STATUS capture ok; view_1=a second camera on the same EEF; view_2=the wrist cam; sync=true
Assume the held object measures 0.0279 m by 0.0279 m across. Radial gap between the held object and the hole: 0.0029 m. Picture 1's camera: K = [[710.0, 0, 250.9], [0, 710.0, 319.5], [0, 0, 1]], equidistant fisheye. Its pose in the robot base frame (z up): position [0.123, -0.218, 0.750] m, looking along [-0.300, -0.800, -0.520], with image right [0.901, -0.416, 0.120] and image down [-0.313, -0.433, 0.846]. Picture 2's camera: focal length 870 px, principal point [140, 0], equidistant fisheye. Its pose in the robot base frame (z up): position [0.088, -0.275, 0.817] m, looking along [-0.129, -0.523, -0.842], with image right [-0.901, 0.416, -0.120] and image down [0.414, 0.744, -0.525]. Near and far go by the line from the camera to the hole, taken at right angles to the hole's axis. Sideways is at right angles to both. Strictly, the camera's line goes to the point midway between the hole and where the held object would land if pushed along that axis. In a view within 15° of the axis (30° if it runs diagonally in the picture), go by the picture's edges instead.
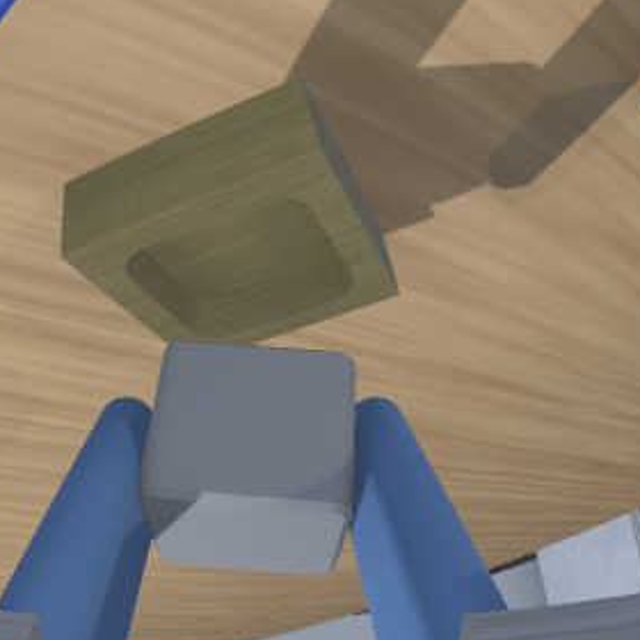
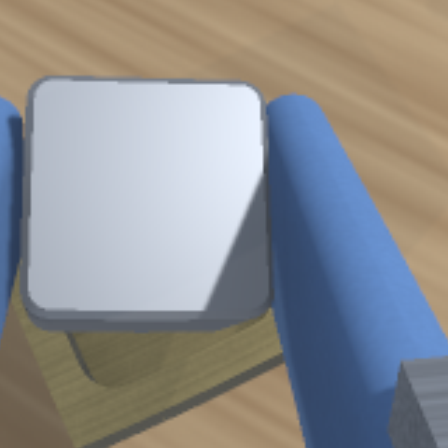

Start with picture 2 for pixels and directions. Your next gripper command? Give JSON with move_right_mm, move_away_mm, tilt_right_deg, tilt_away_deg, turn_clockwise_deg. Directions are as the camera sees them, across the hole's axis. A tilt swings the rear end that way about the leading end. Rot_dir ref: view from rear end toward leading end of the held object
{"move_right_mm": 0.3, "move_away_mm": 1.6, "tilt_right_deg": -9, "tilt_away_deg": 11, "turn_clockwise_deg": -25}
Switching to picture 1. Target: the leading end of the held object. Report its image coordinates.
[259, 394]
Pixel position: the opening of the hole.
[244, 276]
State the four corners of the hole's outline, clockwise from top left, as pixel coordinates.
[111, 262], [297, 187], [362, 290], [205, 344]
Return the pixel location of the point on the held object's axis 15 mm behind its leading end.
[250, 480]
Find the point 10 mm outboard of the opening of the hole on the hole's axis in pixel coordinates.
[251, 324]
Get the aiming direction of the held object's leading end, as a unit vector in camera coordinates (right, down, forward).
[0.10, -0.78, 0.62]
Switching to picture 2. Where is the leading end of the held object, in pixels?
[130, 232]
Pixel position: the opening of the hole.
[147, 264]
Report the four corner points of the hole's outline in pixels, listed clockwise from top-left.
[16, 219], [194, 136], [288, 306], [95, 399]
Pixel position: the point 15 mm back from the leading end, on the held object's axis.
[141, 210]
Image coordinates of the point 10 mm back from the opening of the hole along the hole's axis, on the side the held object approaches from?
[140, 248]
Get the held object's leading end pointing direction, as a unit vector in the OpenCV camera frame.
[-0.10, 0.43, 0.90]
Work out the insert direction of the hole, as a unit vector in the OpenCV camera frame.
[0.12, 0.53, 0.84]
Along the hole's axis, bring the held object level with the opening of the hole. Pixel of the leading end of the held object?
[149, 273]
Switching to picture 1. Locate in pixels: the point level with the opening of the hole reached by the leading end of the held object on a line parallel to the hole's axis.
[242, 271]
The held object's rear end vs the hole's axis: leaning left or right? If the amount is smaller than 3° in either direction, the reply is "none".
left
